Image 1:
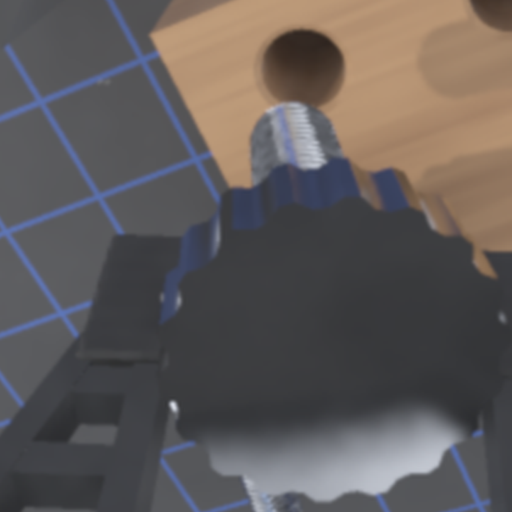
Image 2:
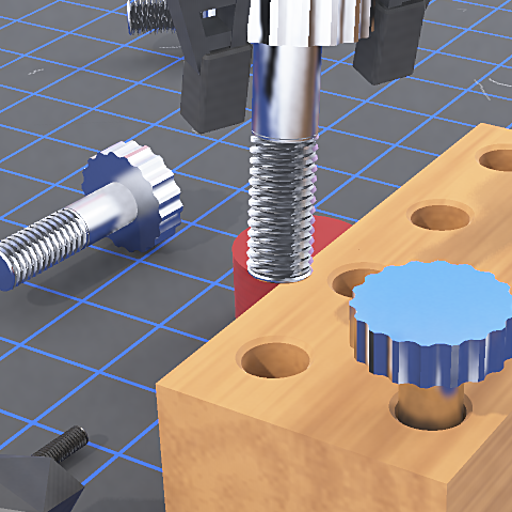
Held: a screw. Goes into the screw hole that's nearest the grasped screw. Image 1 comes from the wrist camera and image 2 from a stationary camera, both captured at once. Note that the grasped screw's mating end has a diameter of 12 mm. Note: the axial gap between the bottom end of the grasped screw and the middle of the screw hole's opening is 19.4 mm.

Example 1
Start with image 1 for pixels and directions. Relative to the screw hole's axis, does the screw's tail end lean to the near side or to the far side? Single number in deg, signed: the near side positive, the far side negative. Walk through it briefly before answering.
Tip at [293, 142]
50 mm back along its center line: [333, 342]
If it were straight, that would be at [256, 385]
The difference has a component of 48.5 px to the near side
At about 9.46 px/mm, that's 48.5 / 9.46 = 5.1 mm
Its tail end leans asin(5.1 / 50) = 6° that way, so its tip points to the far side
So: 6
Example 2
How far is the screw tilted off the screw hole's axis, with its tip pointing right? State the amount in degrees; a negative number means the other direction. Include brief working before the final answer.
Tip at [293, 142]
50 mm back along its center line: [333, 342]
If it were straight, that would be at [256, 385]
The difference has a component of 69.3 px right
At about 11.89 px/mm, that's 69.3 / 11.89 = 5.8 mm
Its tail end leans asin(5.8 / 50) = 7° that way, so its tip points left
So: -7
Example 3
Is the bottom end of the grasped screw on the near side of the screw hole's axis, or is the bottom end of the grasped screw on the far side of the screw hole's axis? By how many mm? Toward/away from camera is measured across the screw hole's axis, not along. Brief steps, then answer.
Image 1: tip at [293, 142], screw hole at [303, 72]
Image 2: tip at [279, 272], screw hole at [275, 356]
Let g be the gap along the axis, d the offset away from image 1's camera, and s the offset to the right in image 1
s ≈ 0.1 mm
In image 1 it looks 9.4 mm out along the axis: 0.34 g + 0.94 d = 9.4
In image 2 it looks 15.0 mm out along the axis: 0.84 g - 0.49 d + 0.22 s = 15.0
Solving: g = 19.5 mm, d = 2.9 mm
So: 2.9 mm to the far side
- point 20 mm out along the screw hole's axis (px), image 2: [272, 262]
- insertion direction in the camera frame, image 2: [0.00, 0.86, 0.52]
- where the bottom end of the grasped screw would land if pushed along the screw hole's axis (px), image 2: [282, 363]
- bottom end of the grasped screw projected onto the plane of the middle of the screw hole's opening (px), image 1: [301, 90]
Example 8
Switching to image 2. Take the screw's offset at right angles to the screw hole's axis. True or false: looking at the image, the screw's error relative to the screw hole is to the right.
True
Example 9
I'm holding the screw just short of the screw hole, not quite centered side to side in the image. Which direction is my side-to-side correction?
Leftward.
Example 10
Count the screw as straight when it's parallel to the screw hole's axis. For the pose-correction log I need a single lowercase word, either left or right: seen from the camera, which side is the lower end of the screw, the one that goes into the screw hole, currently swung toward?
left
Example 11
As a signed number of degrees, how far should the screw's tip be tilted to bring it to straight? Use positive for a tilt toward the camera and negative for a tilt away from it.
-8°
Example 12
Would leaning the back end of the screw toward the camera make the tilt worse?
No
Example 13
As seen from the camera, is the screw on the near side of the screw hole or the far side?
near
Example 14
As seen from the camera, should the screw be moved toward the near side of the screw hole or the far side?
far
